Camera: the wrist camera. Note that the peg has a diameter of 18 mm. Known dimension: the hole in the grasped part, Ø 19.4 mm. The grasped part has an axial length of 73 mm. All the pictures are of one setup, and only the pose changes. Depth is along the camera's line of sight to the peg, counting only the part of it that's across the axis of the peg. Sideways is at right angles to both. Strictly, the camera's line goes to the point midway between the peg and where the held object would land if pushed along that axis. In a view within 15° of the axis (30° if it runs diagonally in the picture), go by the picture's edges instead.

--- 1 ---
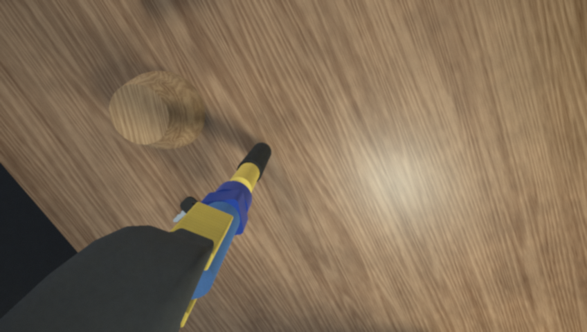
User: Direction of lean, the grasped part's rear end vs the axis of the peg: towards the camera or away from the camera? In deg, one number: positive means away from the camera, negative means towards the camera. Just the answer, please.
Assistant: 0

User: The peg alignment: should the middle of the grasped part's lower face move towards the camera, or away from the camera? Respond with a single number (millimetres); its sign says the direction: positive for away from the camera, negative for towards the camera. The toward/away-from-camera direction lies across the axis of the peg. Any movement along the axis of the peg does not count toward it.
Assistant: 0.3

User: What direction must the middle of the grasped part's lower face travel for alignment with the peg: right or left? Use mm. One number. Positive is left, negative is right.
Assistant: 0.2
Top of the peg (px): (238, 189)
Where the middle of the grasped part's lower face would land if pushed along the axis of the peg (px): (238, 189)

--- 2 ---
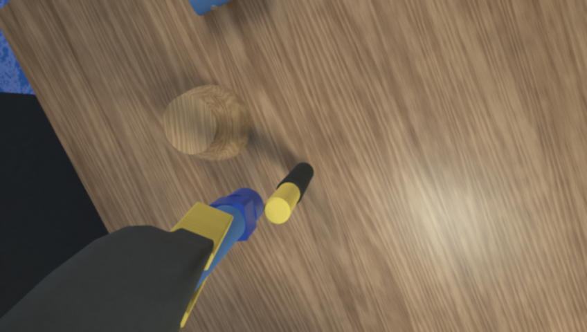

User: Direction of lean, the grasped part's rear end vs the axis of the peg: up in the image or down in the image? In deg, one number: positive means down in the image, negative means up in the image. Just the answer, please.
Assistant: 0

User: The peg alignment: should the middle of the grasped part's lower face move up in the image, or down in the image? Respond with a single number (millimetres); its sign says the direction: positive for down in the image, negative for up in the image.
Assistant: 3.2

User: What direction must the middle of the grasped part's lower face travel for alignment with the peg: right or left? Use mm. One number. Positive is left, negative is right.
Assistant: -19.7
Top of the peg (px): (276, 211)
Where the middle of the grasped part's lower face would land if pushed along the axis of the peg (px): (246, 204)
